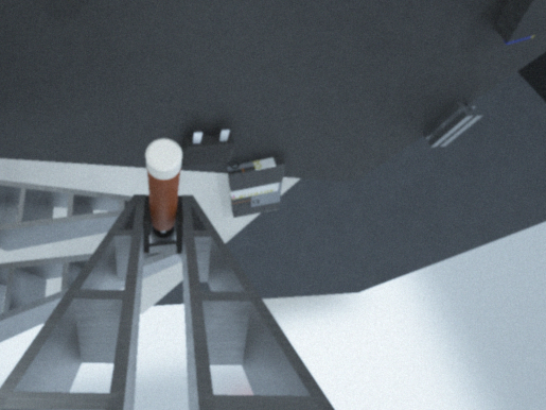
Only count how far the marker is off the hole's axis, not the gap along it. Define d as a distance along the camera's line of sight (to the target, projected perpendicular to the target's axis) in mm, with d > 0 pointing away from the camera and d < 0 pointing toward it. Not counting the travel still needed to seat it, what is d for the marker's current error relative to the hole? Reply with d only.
-5.0
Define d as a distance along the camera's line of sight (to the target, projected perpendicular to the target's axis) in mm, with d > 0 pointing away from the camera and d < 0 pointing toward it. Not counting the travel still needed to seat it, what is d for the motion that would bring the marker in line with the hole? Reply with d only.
5.0
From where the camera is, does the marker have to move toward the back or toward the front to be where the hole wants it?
back
